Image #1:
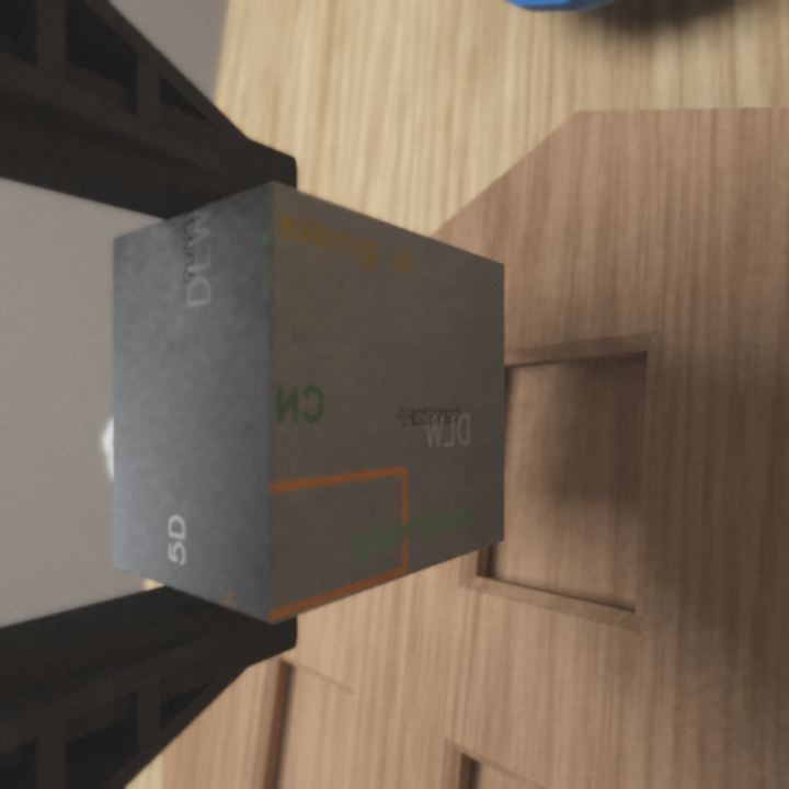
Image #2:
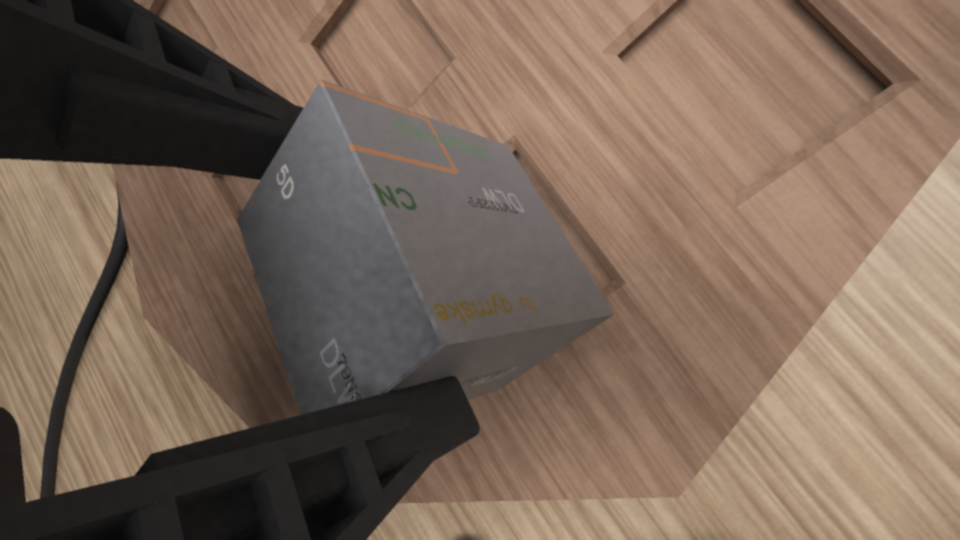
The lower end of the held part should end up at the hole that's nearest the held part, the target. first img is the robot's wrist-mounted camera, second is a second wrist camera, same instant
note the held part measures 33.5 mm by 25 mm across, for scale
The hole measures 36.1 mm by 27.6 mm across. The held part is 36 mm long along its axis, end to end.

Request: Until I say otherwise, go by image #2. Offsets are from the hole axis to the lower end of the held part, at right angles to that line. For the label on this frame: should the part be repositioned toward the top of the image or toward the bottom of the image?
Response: Top

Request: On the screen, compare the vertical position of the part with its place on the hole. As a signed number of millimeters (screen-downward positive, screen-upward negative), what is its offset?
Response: +3.2 mm

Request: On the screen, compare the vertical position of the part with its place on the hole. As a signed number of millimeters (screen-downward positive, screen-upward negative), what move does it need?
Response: -3.2 mm

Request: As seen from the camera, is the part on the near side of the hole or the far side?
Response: near

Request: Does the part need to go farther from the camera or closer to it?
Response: Farther from the camera, by 7.6 mm.

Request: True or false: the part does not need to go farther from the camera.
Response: False

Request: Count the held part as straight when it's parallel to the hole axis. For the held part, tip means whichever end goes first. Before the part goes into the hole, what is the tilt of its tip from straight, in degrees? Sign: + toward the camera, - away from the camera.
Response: +13°

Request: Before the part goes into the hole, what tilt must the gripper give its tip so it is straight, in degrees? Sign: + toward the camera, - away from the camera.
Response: -13°

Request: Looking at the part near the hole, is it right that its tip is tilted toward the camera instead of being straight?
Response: Yes

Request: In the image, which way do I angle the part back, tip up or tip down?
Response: Tip up

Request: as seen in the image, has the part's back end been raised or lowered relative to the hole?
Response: it's been raised.

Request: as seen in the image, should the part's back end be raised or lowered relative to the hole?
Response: it should be lowered.
